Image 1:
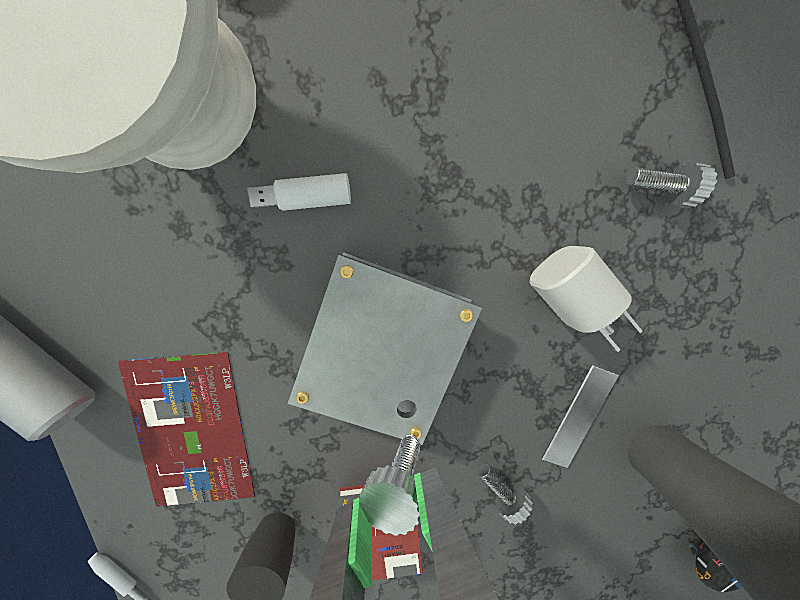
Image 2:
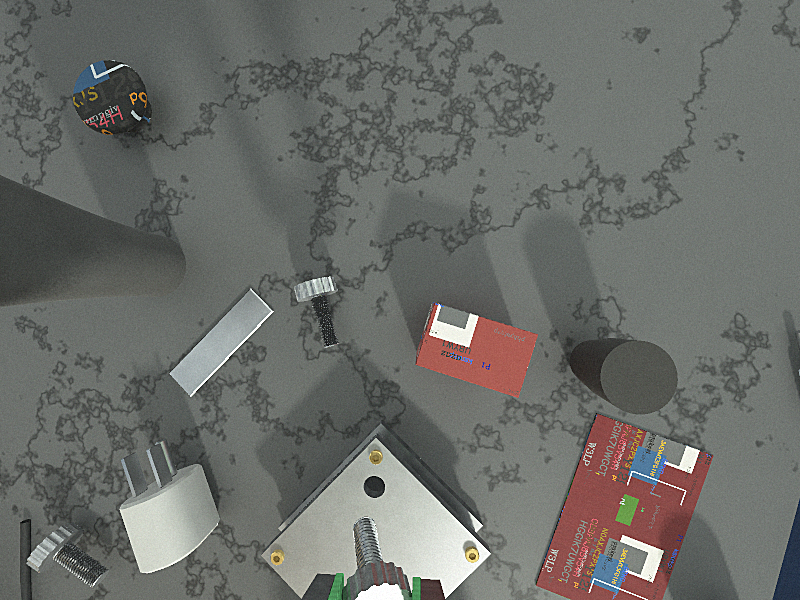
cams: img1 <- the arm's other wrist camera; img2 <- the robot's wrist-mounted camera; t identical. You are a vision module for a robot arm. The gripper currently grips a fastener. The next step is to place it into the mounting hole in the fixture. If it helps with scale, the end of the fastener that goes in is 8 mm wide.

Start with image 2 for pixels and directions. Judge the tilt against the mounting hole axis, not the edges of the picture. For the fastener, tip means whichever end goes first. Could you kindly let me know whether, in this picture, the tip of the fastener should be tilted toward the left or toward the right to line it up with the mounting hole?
The tip should be tilted toward the right.

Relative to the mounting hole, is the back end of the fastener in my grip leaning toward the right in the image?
Yes

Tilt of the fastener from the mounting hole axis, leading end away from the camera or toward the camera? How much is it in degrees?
Toward, 1.2°

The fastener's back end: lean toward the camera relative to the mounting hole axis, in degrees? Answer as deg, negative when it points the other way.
-1.2
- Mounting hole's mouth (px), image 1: (406, 409)
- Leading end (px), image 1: (411, 443)
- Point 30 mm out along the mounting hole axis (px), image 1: (412, 451)
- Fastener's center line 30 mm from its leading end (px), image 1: (389, 506)
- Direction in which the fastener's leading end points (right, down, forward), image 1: [0.26, -0.22, 0.94]
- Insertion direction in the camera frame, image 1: [-0.05, -0.20, 0.98]
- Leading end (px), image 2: (364, 526)
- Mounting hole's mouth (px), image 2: (374, 486)
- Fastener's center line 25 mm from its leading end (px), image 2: (375, 595)
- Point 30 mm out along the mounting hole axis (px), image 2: (361, 537)
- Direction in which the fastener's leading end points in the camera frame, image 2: [-0.22, -0.08, 0.97]
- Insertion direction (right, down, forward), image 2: [0.07, 0.02, 1.00]
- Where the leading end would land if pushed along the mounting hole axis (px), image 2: (374, 486)
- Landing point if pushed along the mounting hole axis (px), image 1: (406, 409)
